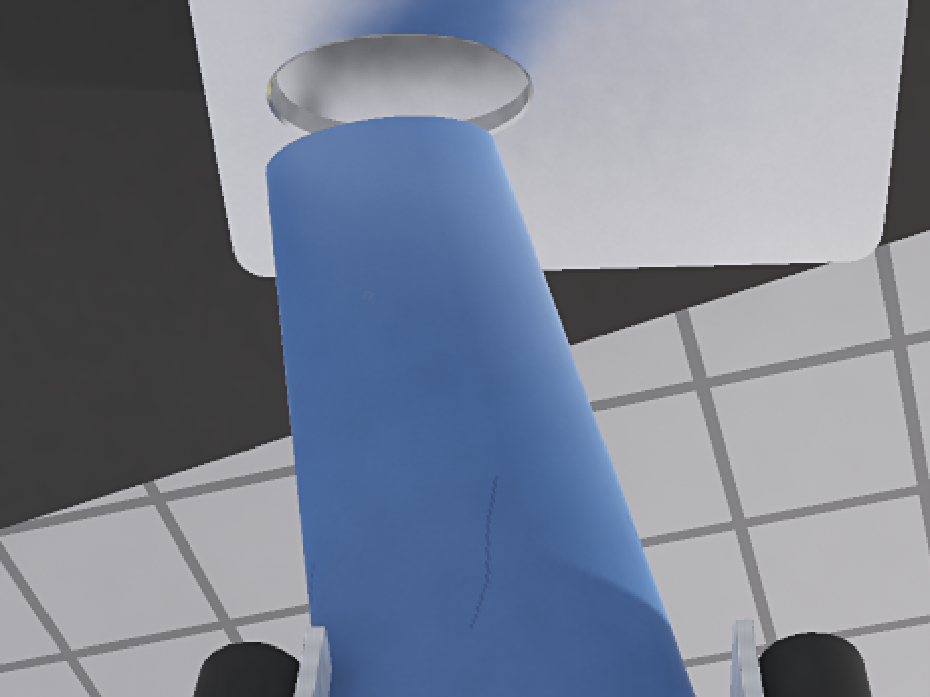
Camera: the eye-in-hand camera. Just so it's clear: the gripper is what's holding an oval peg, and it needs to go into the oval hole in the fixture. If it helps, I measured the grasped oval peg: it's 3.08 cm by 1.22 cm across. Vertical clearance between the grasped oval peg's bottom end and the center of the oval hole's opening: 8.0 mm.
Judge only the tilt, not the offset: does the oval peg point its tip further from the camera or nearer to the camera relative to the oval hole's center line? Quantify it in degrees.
3° further
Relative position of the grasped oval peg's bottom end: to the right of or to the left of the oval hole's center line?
left
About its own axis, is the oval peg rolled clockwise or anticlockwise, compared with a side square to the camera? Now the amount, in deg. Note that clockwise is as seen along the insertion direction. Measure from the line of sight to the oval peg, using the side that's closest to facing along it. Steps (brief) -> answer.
Across its tip, its midline runs from (273, 170) to (488, 143)
Square to the camera, that would run from (275, 180) to (486, 133)
So it's rolled about 6° clockwise
Final answer: 6° clockwise
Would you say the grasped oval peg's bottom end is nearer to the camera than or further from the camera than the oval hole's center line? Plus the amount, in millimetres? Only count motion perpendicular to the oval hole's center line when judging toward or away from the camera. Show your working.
Tip at (381, 157), oval hole at (399, 94)
Gap along the axis ≈ 8.0 mm
Pushed straight in, it lands at (386, 128)
Its miss has a component of 35.9 px further from the camera
Scale that way ≈ 6.53 px/mm
Offset = 35.9 / 6.53 = 5.5 mm
Final answer: 5.5 mm further
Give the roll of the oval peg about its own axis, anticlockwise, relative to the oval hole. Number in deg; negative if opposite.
0
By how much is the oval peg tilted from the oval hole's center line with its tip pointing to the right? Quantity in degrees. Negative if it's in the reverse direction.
-11
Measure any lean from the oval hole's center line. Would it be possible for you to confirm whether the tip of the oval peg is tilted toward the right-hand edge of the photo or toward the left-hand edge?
It is tilted toward the left-hand edge.
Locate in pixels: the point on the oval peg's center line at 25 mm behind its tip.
(404, 256)
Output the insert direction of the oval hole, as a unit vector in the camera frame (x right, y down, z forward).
[0.01, -0.58, 0.81]
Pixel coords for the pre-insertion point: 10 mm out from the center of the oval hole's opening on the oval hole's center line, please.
(393, 129)
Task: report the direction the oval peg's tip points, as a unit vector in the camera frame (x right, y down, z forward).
[-0.19, -0.56, 0.80]
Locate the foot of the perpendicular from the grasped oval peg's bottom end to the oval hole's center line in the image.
(394, 122)
